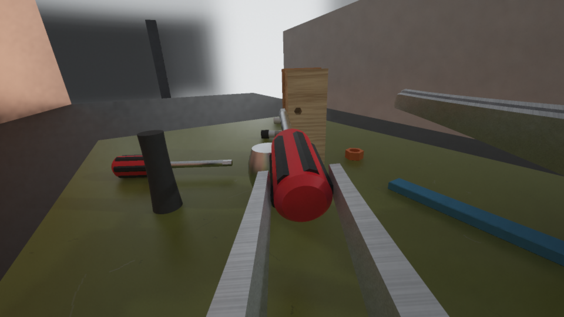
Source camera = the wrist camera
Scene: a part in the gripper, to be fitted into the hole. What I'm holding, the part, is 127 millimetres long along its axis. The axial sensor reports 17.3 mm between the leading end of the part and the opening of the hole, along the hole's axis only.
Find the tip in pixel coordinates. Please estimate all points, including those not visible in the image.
(282, 112)
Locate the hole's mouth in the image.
(298, 111)
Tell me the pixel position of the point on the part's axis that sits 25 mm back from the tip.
(284, 120)
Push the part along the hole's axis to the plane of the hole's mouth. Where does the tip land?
(281, 109)
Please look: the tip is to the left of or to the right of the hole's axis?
Left
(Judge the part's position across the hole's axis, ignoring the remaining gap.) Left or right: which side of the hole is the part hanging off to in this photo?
left
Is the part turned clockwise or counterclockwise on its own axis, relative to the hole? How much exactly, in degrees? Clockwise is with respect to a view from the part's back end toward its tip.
Unclear from this view: probably between 15° clockwise and 17° counterclockwise. I'd look again from closer, or from another side.
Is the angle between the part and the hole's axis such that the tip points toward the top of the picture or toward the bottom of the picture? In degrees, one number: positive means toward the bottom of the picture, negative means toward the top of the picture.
-7
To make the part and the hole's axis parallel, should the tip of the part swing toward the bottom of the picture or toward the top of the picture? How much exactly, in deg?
7° down
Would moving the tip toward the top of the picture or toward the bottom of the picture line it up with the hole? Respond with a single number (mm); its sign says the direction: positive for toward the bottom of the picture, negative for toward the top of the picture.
2.2
